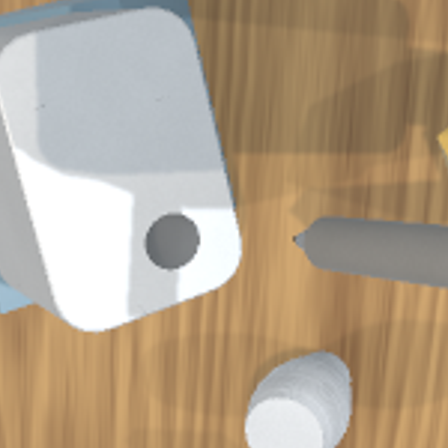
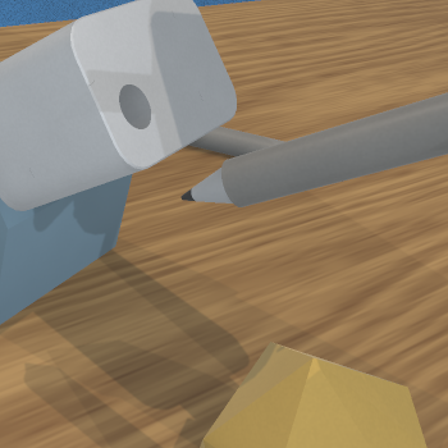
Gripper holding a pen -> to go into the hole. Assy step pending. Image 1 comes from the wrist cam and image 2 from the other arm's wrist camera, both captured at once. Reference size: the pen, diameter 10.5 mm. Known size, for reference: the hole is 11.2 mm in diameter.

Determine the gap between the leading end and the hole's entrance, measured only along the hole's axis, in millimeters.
6.1
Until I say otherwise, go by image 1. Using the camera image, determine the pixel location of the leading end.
(295, 239)
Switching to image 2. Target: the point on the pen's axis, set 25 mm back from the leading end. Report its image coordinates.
(286, 168)
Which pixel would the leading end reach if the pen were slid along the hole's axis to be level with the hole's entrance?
(161, 204)
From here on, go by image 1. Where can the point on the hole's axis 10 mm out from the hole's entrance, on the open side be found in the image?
(193, 249)
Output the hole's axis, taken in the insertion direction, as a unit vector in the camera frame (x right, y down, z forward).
[-0.61, -0.08, 0.79]
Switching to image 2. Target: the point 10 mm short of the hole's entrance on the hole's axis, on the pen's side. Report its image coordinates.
(168, 92)
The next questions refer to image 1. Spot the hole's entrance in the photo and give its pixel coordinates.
(172, 241)
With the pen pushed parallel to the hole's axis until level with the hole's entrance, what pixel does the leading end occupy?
(281, 234)
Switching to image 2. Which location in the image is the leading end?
(182, 197)
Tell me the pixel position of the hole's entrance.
(135, 106)
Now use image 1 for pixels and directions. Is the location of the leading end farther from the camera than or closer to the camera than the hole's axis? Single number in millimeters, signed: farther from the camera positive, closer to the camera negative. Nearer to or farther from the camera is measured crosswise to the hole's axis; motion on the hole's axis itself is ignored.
22.0
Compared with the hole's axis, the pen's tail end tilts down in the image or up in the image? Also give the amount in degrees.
5° up
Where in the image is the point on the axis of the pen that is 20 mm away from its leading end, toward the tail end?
(345, 245)
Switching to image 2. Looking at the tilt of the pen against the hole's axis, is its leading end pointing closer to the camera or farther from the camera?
Closer
